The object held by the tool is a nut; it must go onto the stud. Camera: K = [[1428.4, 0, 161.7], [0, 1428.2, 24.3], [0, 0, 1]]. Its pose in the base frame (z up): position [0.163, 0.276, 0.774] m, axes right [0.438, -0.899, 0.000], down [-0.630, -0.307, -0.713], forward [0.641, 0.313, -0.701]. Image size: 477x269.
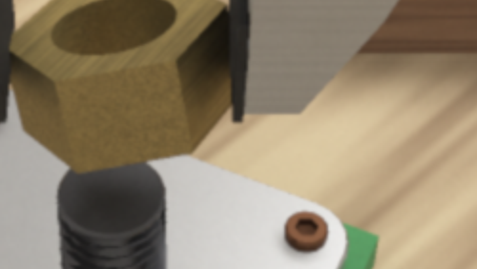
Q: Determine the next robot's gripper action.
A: Tilt the nut's rear end 9 deg right and 18 deg toward the camera, pivoting on its leading end. Shift the nut 2 mm left. Then guide it straight on.

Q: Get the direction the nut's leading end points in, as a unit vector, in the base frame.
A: [-0.19, -0.29, -0.94]

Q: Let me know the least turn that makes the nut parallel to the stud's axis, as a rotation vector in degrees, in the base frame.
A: [17, -11, 0]

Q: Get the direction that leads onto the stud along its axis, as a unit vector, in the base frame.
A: [0.00, 0.00, -1.00]
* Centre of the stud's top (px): x=111, y=192
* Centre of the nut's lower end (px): x=133, y=114
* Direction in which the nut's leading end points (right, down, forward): [0.17, 0.88, 0.44]
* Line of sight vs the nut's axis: 61 deg
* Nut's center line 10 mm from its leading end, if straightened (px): x=131, y=43
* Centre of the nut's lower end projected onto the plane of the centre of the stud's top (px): x=134, y=192
